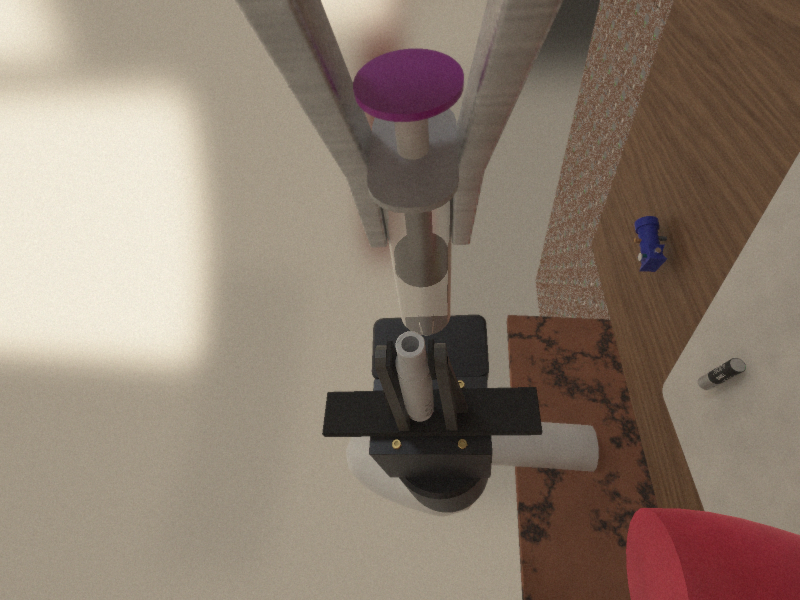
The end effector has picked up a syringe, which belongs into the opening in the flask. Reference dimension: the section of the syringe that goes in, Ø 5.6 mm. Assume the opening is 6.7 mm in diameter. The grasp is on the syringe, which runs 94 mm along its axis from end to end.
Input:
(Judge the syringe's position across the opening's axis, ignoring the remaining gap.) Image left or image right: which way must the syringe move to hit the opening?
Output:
Image left

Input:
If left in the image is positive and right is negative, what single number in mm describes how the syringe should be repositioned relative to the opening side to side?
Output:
+6.6 mm

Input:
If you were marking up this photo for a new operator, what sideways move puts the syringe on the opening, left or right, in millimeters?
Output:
Left, 6.6 mm
